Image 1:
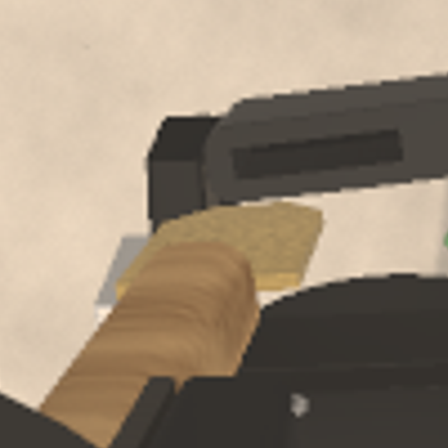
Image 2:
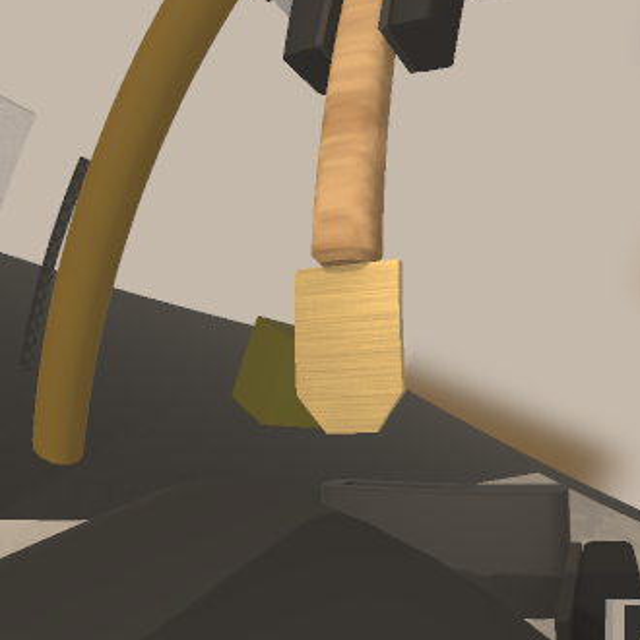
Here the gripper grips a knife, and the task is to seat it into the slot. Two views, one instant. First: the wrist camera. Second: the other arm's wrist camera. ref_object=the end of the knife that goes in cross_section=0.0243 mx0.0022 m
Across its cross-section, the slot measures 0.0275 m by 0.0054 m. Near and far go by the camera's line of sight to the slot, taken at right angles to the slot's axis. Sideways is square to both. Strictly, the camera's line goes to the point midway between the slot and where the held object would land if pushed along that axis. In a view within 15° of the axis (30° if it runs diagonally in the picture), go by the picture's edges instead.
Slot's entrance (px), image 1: (316, 155)
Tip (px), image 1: (252, 207)
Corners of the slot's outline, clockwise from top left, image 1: (230, 148), (399, 128), (403, 161), (235, 180)
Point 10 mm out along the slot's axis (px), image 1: (311, 169)
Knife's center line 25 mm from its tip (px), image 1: (219, 263)
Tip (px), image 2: (352, 432)
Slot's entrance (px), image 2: (406, 486)
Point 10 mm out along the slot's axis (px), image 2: (404, 437)
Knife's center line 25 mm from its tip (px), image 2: (346, 309)
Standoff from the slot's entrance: 10.9 mm
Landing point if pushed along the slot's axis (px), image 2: (353, 486)
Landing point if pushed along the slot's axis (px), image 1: (260, 190)
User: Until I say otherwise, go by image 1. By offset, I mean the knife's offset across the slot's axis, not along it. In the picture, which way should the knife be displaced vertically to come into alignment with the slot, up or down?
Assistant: Up
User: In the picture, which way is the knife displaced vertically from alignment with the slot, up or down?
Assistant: Down
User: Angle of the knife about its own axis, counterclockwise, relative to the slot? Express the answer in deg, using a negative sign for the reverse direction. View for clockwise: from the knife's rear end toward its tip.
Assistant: 0
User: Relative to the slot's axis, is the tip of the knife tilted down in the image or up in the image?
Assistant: Up
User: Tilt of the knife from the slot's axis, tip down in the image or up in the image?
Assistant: Up
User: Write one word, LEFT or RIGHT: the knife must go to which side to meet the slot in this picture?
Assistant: RIGHT
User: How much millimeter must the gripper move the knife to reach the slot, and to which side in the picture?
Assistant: 9.2 mm to the right
